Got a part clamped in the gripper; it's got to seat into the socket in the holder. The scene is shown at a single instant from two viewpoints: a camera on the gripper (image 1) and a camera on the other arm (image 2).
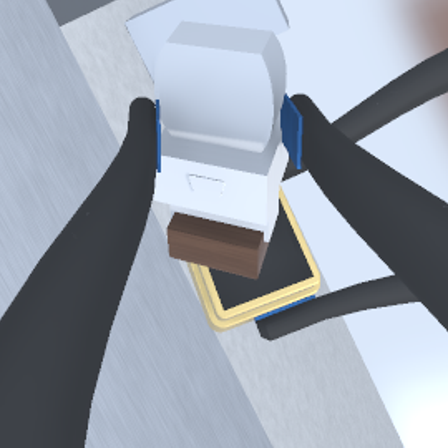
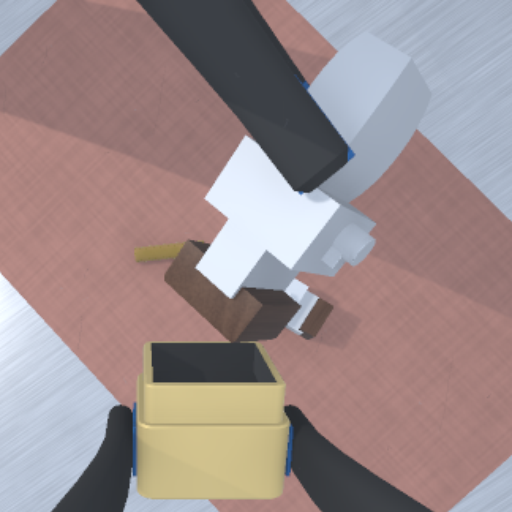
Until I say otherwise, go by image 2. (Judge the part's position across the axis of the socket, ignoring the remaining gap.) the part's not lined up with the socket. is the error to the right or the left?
to the right
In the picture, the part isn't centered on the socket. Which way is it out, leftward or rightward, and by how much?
Rightward, 1.9 mm
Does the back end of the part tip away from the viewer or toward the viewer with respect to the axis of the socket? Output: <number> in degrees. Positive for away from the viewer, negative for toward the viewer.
-4
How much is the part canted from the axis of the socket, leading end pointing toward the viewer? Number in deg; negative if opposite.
-4
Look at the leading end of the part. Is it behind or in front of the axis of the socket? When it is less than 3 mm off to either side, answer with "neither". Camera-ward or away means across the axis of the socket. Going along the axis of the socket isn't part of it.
Behind
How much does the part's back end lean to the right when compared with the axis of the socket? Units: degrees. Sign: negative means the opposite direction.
32
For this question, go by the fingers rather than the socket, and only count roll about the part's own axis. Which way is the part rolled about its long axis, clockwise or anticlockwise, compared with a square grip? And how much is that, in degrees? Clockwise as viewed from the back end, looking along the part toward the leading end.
23° clockwise
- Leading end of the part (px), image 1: [225, 237]
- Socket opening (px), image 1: [250, 246]
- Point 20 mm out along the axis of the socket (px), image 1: [258, 229]
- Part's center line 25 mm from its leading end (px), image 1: [222, 158]
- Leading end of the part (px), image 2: [219, 311]
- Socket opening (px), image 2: [208, 361]
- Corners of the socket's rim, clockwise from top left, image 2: [150, 343], [255, 343], [277, 382], [152, 382]
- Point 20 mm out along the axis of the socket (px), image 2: [212, 269]
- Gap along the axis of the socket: 9.4 mm
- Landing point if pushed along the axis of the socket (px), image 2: [217, 351]
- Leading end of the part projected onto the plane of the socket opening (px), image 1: [223, 244]
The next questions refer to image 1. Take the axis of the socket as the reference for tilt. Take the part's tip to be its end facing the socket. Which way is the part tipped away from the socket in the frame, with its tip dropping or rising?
dropping
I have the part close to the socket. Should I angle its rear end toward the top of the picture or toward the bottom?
Bottom
